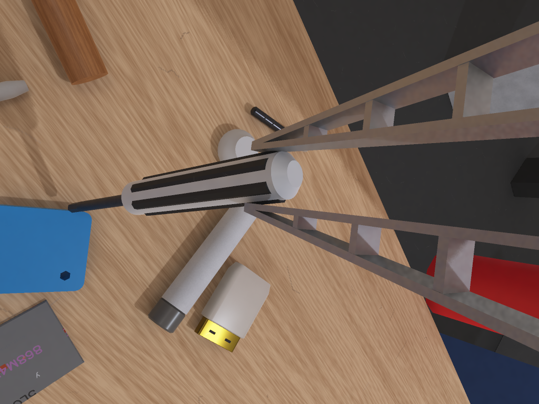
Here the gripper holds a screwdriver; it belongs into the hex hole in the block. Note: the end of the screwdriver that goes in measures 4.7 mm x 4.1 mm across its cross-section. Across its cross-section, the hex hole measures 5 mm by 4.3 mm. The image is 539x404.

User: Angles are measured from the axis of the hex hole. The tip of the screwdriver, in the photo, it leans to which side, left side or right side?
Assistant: left
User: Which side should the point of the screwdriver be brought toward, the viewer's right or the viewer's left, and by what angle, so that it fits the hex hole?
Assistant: The viewer's right, 15°
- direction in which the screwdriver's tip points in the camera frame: [-0.78, 0.08, 0.63]
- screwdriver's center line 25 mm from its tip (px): [97, 204]
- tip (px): [72, 207]
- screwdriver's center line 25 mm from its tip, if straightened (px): [82, 212]
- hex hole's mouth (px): [65, 275]
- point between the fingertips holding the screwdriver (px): [254, 177]
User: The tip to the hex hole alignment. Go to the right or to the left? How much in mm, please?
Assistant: 3.6 mm left
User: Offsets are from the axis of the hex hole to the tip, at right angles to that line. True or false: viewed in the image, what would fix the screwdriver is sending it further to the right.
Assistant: False
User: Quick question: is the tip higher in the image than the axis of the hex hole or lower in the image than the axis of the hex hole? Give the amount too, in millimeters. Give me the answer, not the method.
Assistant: 34.1 mm higher
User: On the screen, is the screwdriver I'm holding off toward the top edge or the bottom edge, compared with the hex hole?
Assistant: top
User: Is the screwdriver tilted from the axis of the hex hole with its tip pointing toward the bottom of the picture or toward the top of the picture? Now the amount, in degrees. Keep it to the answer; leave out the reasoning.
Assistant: 7 deg down
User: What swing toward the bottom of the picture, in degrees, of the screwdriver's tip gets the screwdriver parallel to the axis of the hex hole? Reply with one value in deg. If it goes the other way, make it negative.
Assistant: -7
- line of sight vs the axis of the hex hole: 15 deg
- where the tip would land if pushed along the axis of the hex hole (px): [70, 207]
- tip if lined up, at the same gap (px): [66, 277]
